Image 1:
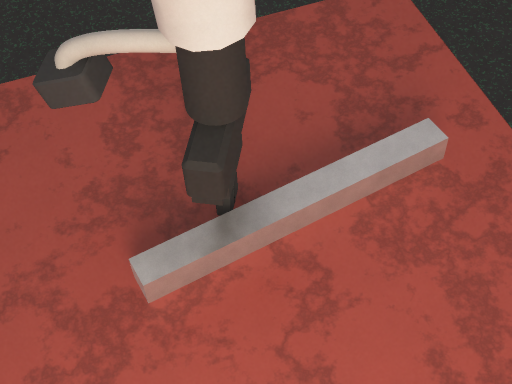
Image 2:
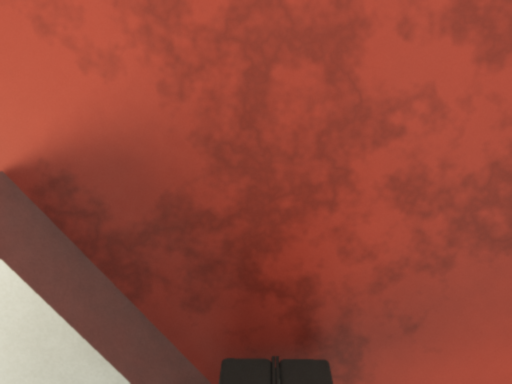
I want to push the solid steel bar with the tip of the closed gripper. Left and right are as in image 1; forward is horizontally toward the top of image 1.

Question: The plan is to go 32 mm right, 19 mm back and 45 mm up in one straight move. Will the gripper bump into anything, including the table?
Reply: Yes.
